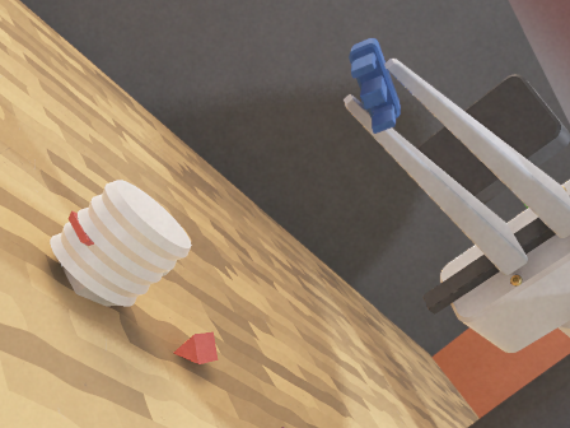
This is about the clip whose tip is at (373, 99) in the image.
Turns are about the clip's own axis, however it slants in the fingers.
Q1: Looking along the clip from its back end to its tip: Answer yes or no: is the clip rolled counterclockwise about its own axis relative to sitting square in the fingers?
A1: Yes
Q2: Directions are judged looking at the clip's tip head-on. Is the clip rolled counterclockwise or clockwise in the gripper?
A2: Clockwise
